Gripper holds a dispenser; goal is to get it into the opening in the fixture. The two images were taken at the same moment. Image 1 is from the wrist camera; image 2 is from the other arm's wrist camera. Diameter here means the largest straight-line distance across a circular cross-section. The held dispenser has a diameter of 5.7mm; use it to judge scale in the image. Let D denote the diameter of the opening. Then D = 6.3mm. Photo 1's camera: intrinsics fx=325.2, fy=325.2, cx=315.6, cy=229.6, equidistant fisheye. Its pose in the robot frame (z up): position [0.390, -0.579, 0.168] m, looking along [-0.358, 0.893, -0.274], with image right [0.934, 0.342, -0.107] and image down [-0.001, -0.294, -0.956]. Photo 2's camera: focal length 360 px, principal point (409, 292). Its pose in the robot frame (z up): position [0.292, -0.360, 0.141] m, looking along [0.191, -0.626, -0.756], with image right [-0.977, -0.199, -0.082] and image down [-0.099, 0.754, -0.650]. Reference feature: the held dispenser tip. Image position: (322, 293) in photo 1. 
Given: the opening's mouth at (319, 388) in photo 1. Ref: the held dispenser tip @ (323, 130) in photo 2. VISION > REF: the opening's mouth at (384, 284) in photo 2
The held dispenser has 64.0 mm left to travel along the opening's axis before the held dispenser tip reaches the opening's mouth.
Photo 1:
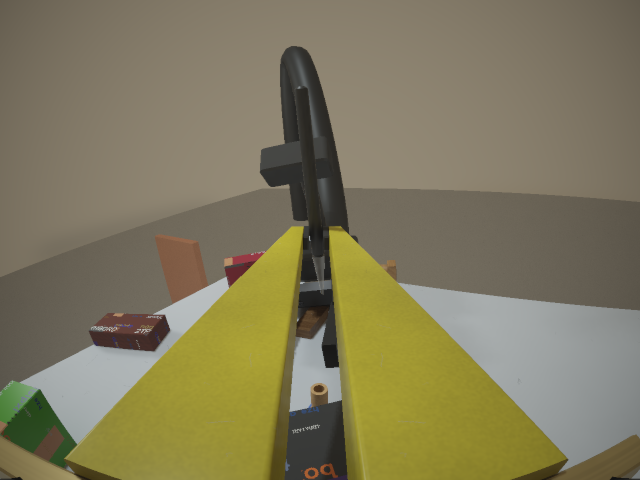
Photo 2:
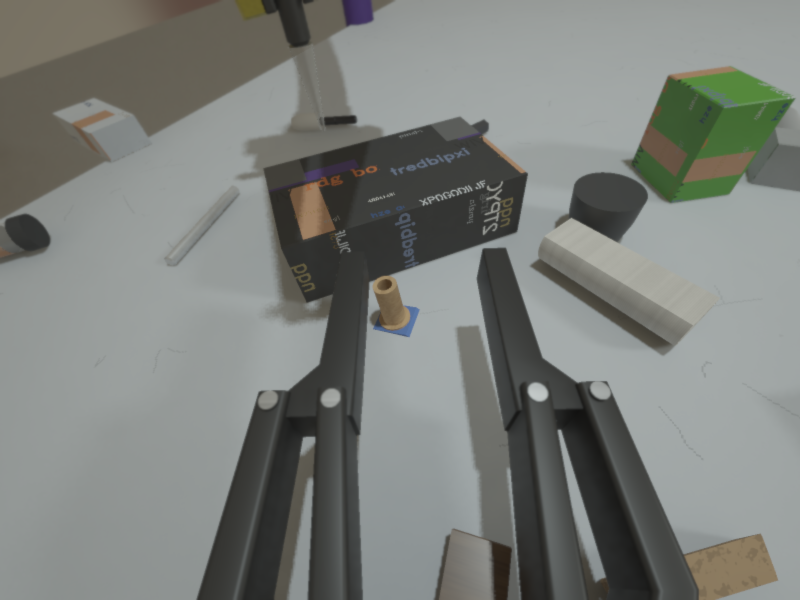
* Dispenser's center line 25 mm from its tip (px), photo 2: (293, 18)
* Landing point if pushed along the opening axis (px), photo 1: (325, 388)

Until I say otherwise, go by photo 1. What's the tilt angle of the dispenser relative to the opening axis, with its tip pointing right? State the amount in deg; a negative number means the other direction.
+4

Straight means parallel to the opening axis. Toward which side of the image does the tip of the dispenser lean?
Right
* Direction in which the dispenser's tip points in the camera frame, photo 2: [0.10, 0.67, 0.73]
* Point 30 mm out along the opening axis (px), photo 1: (317, 349)
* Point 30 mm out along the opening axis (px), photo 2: (366, 225)

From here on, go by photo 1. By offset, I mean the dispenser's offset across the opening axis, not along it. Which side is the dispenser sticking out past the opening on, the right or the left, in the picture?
right

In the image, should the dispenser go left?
Yes
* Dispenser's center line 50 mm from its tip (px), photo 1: (311, 189)

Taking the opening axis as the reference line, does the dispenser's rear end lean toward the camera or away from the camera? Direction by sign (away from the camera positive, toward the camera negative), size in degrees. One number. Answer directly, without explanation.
0

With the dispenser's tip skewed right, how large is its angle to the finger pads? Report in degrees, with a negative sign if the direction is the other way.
+6
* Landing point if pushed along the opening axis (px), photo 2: (376, 286)
